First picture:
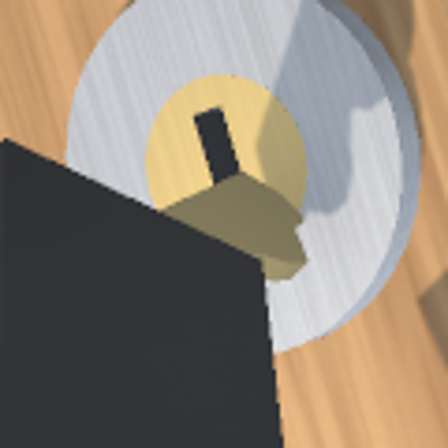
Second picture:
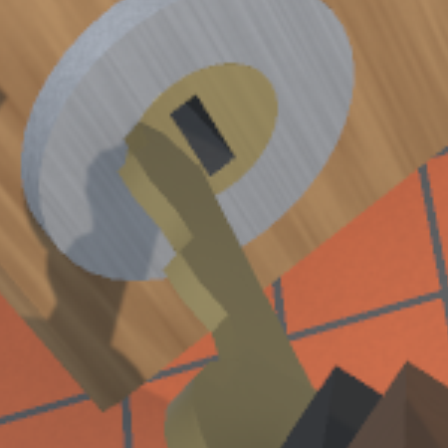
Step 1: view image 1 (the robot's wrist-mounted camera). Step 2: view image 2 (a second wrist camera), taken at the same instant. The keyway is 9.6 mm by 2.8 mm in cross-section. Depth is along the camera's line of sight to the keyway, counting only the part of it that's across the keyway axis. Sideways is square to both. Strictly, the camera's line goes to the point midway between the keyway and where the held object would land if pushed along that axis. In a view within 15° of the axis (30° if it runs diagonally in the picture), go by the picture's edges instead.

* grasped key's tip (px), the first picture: [284, 215]
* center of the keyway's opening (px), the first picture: [224, 168]
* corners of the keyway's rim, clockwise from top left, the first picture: [192, 115], [221, 104], [256, 221], [227, 230]
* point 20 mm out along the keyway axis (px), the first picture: [84, 200]
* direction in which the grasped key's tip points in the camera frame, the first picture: [0.41, -0.25, 0.88]
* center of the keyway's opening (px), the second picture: [203, 136]
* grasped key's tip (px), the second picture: [143, 135]
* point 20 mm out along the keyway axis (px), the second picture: [328, 276]
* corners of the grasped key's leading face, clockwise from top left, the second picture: [138, 121], [162, 132], [147, 149], [123, 138]
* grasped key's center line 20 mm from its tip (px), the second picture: [221, 295]
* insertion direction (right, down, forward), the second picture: [-0.57, -0.55, 0.62]
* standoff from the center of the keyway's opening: 0.5 mm
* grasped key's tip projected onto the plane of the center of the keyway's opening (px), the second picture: [140, 132]
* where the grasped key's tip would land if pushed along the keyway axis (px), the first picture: [287, 214]
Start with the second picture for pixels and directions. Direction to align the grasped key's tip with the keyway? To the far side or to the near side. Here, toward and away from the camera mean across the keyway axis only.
far side
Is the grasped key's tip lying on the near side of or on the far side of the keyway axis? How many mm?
5.5 mm to the near side
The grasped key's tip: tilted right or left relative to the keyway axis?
right
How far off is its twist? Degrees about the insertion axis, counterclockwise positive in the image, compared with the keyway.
+25
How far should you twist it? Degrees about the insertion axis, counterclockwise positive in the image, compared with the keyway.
-25
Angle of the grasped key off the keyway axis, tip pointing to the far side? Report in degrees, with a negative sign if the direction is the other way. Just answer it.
6
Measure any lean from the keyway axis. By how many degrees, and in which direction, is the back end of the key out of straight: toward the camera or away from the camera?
6°, toward the camera
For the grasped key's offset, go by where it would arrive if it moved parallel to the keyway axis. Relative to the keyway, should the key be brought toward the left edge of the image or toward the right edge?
It should be brought toward the right edge.
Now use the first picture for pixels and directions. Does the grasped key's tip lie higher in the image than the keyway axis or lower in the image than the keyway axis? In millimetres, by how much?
4.8 mm lower
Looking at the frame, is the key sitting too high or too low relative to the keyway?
Too low
